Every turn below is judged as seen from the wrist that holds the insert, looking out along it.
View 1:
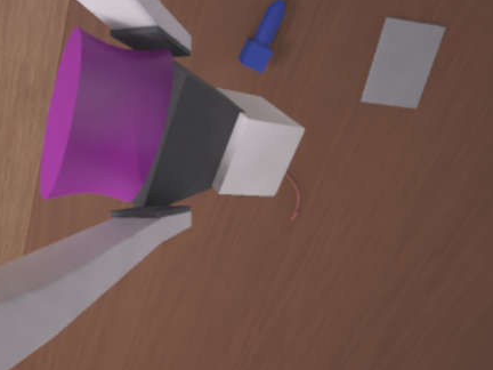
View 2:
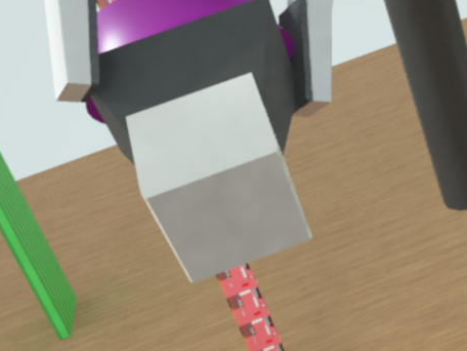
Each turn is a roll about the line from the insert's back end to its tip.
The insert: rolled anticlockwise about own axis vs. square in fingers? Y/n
no
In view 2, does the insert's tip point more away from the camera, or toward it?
toward
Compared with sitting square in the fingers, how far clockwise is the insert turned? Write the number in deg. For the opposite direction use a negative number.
31
